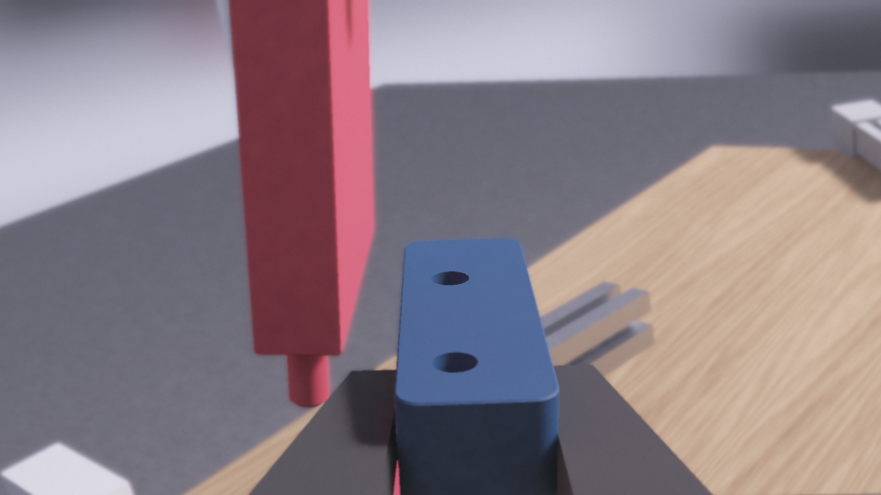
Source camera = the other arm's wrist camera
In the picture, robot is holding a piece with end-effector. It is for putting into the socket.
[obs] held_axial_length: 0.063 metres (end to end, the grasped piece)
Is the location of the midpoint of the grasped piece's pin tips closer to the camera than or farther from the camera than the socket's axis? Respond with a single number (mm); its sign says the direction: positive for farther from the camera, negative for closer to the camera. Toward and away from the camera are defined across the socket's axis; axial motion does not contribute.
-7.3

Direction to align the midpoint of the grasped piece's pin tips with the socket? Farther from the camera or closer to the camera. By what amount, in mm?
7.3 mm farther

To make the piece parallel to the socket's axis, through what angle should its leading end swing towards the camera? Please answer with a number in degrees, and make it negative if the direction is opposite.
1

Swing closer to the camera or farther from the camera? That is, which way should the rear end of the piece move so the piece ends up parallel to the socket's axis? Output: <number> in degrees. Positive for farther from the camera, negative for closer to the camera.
1
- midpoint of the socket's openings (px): (452, 316)
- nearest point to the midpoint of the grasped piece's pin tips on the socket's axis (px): (452, 313)

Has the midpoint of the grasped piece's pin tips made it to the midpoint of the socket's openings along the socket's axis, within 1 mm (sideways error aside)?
yes

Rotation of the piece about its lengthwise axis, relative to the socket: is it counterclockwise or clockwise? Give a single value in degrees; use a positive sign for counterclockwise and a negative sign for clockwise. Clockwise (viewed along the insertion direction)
-2

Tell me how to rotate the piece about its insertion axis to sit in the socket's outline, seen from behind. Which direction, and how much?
Counterclockwise, 2 degrees
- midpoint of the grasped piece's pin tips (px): (325, 346)

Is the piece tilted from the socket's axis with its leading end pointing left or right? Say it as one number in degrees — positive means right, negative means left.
-2

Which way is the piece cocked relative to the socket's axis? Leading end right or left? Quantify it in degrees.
2 deg left
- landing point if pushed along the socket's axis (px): (325, 349)
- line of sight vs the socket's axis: 67 deg
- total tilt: 2 deg
